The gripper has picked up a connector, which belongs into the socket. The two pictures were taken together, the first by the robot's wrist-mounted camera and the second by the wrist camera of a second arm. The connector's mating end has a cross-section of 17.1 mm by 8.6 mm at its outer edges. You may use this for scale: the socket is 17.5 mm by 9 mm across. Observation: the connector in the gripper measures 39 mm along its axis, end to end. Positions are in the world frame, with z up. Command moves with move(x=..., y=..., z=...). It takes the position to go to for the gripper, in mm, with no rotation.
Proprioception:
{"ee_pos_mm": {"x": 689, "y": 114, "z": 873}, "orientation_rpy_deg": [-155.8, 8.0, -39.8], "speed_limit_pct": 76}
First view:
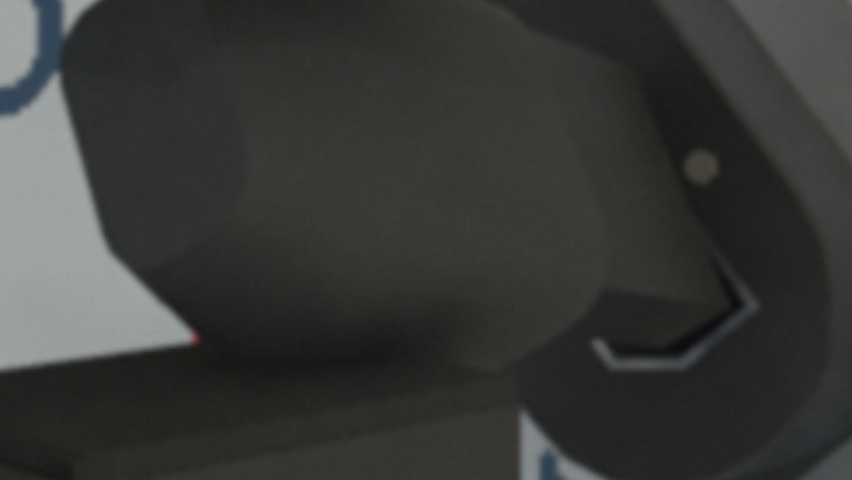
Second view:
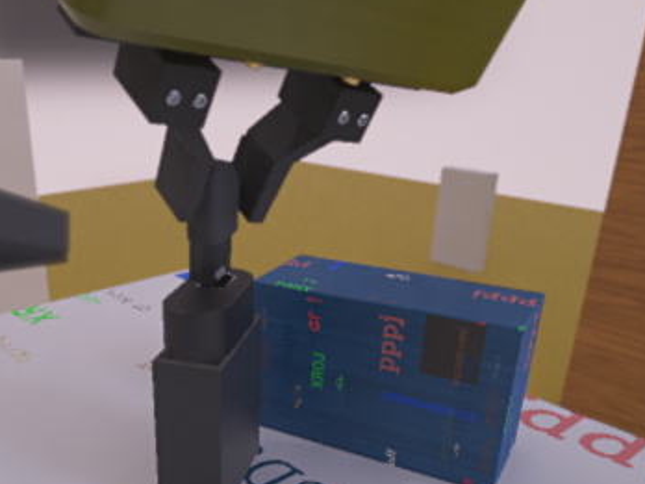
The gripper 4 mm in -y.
move(x=689, y=110, z=873)
